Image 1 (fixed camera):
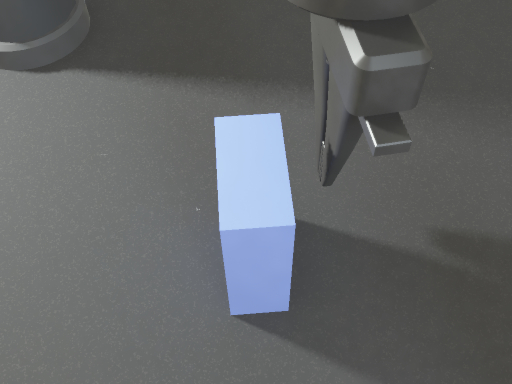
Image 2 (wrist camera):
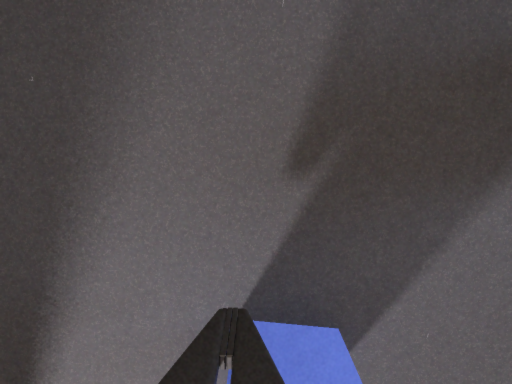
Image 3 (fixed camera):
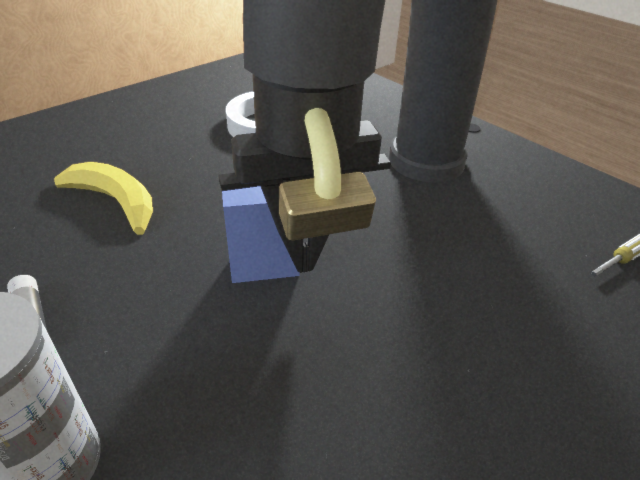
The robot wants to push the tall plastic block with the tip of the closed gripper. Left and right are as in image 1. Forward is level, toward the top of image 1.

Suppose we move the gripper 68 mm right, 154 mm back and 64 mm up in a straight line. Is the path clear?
Yes.
